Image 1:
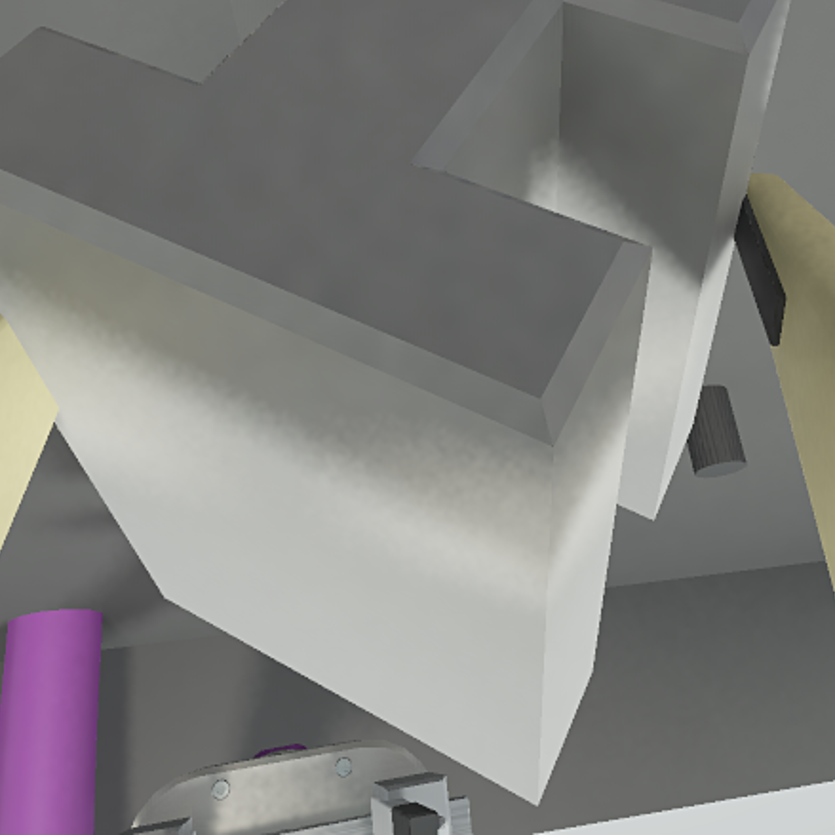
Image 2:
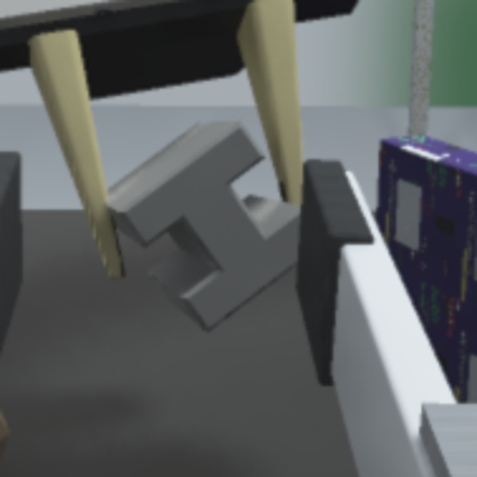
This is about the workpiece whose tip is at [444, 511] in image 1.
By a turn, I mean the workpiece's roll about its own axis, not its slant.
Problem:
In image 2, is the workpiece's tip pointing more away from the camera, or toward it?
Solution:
toward
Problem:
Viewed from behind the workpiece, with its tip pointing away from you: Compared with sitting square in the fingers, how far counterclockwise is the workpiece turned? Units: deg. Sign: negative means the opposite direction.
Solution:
-26
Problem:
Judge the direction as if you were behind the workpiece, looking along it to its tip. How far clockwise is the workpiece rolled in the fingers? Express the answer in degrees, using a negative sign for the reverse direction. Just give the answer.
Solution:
26
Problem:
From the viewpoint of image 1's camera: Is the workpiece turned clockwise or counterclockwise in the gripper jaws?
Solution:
clockwise
